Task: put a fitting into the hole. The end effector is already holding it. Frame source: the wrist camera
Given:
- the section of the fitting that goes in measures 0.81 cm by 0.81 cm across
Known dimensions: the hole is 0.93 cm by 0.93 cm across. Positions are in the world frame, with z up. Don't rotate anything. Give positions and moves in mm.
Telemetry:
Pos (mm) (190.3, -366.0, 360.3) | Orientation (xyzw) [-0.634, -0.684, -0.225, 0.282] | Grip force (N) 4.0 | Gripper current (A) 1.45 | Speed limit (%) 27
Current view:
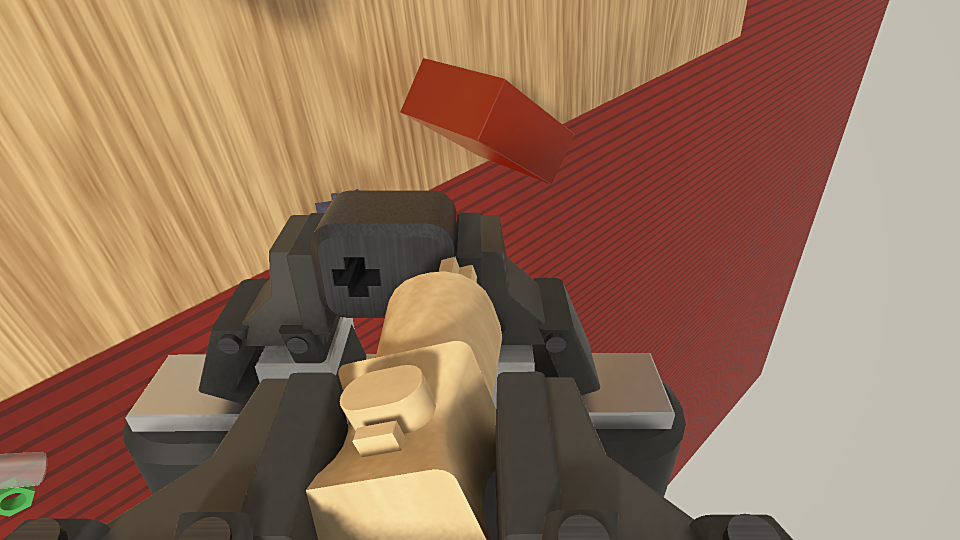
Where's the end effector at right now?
(190.3, -366.0, 360.3)

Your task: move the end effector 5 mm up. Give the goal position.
(190.3, -366.0, 365.3)

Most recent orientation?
[-0.634, -0.684, -0.225, 0.282]
